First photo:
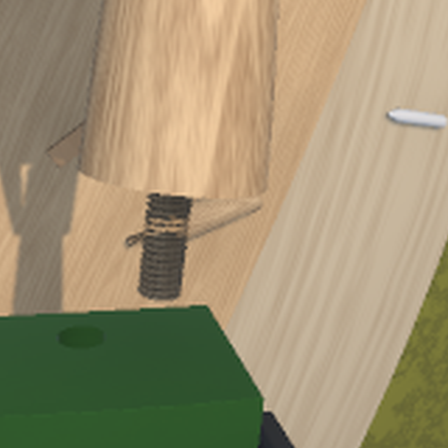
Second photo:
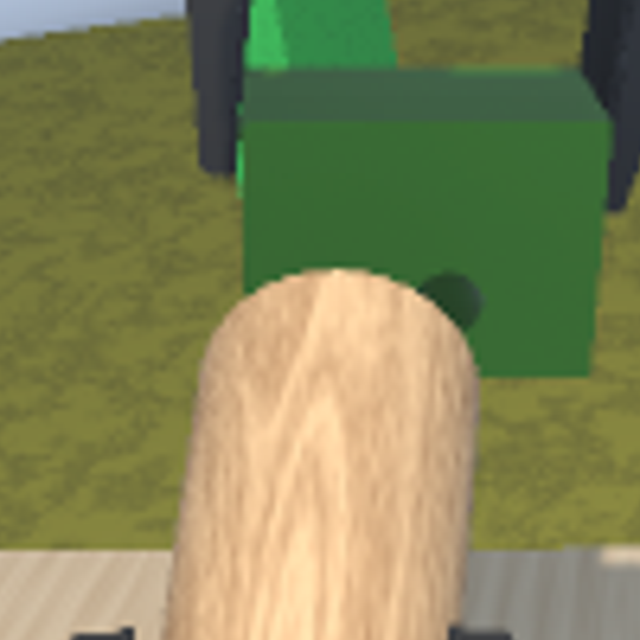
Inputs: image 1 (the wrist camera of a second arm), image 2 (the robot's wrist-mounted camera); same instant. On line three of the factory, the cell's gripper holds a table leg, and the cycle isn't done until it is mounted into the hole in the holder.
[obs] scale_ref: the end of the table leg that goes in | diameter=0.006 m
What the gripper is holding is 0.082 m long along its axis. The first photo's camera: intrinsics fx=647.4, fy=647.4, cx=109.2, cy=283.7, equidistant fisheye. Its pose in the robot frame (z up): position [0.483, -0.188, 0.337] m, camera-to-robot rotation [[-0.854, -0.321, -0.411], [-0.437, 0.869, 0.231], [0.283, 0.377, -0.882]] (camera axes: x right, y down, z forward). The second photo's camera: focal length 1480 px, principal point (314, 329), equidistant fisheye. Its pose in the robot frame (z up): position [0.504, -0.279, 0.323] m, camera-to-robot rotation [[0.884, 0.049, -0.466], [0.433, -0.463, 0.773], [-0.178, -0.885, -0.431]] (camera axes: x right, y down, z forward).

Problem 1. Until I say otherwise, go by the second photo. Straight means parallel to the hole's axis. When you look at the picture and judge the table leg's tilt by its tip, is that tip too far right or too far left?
The tip is too far right.
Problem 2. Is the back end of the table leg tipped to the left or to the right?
left
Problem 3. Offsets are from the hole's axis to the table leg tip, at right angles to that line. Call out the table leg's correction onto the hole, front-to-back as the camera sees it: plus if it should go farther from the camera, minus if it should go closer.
+4.6 mm
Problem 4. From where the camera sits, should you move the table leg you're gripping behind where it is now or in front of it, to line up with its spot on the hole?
Behind
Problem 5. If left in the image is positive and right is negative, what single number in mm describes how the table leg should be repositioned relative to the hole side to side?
-9.6 mm
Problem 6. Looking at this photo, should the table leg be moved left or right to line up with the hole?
It should be moved right.
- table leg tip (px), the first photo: (158, 293)
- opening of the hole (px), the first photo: (81, 336)
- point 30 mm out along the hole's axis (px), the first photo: (75, 119)
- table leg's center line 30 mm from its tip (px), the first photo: (184, 64)
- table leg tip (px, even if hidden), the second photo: (348, 313)
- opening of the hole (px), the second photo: (447, 304)
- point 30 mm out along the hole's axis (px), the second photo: (485, 466)
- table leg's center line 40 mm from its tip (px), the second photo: (319, 566)
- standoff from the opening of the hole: 7.1 mm
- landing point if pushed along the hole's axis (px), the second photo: (344, 280)
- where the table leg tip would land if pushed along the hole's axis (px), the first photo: (157, 341)
